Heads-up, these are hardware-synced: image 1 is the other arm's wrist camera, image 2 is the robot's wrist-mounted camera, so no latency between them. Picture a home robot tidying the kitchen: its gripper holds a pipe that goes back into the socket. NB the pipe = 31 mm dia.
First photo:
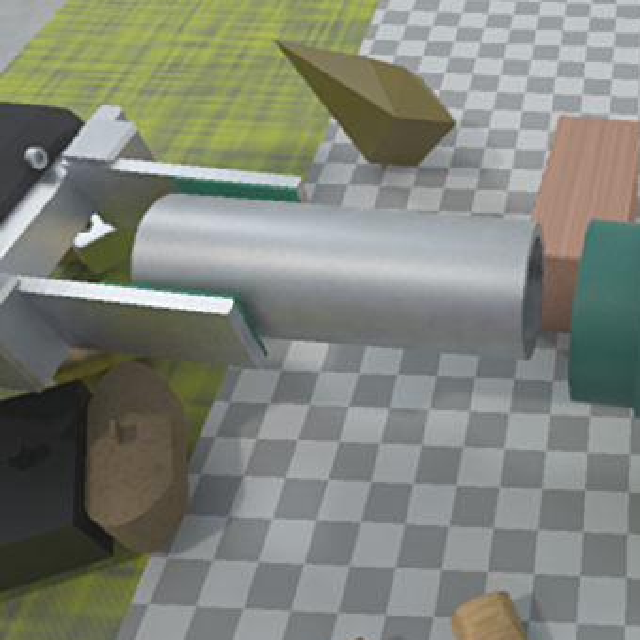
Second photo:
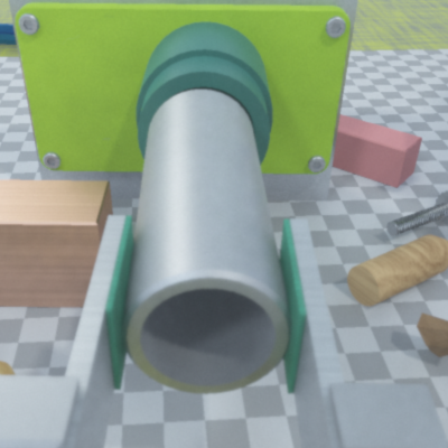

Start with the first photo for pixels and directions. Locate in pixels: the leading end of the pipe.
[534, 291]
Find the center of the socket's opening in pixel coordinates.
[583, 310]
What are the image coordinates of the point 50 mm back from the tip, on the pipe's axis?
[314, 273]
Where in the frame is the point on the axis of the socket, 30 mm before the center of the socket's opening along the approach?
[453, 295]
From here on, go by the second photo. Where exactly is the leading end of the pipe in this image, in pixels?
[200, 141]
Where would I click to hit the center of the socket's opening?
[203, 137]
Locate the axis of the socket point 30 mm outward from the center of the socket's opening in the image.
[201, 185]
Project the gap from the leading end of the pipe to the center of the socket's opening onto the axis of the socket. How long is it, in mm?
11.2 mm
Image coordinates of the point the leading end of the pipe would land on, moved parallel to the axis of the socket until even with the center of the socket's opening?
[201, 125]
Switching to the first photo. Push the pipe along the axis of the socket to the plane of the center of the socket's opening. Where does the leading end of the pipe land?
[583, 296]
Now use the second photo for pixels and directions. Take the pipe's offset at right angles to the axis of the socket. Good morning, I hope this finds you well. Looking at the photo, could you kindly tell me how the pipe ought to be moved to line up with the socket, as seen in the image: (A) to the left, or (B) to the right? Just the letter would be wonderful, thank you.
B
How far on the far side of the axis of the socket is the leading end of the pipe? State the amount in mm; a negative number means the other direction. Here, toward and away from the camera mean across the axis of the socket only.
-4.0
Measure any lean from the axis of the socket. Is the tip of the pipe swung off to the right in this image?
No.
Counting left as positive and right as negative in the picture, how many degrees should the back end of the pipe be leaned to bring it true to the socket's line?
2°
